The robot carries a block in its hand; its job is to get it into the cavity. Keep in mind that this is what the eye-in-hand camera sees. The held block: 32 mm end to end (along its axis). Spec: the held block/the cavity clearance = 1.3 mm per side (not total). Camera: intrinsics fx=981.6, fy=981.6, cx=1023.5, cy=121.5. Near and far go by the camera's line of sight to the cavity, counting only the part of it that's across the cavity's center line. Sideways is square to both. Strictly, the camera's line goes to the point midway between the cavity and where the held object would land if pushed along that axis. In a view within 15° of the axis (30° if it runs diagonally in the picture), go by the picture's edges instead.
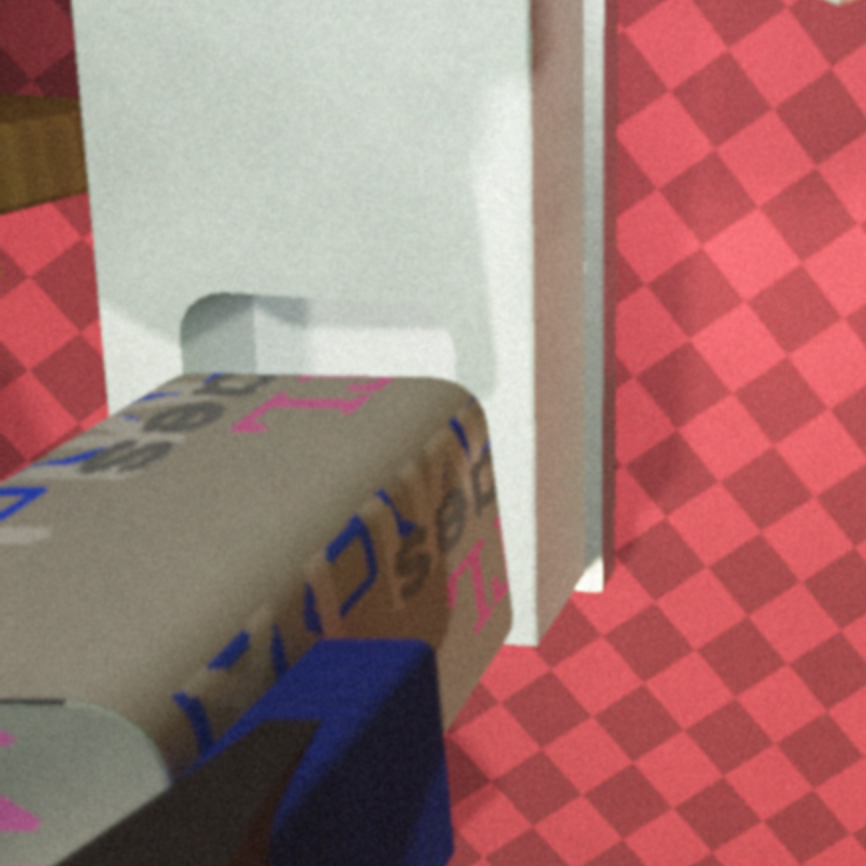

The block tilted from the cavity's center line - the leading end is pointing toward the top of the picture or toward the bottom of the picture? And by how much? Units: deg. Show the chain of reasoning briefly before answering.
Leading end at (340, 517)
20 mm back along its center line: (134, 718)
If it were straight, that would be at (130, 696)
The difference has a component of 20.8 px toward the bottom of the picture
At about 15.79 px/mm, that's 20.8 / 15.79 = 1.3 mm
Its tail end leans asin(1.3 / 20) = 4° that way, so its leading end points toward the top of the picture
Final answer: up, 4°

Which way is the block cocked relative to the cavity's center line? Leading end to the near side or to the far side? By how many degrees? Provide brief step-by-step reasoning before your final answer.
If it were straight, the block would be seen about 44° from end-on
It's seen about 47° from end-on
Its tail end leans 47 - 44 = 3° to the far side, so its leading end points to the near side
Final answer: near side, 3°

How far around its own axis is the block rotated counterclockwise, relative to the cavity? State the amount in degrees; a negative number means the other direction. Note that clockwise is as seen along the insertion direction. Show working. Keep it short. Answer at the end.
Across its leading end, its midline runs from (314, 373) to (364, 650)
Matched to the cavity, that would run from (324, 374) to (356, 650)
So it's rolled about 3° counterclockwise
Final answer: 3

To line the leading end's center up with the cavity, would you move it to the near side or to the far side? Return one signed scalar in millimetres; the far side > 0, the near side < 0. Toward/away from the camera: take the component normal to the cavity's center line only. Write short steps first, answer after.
Leading end at (340, 517), cavity at (321, 424)
Gap along the axis ≈ 25.8 mm
Pushed straight in, it lands at (498, 383)
Its miss has a component of 158.6 px to the near side
Scale that way ≈ 8.46 px/mm
Offset = 158.6 / 8.46 = 18.7 mm
Final answer: 18.7
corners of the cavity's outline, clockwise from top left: (175, 288), (453, 307), (459, 553), (195, 537)
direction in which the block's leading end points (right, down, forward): [-0.01, -0.26, 0.97]
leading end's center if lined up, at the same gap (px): (110, 570)
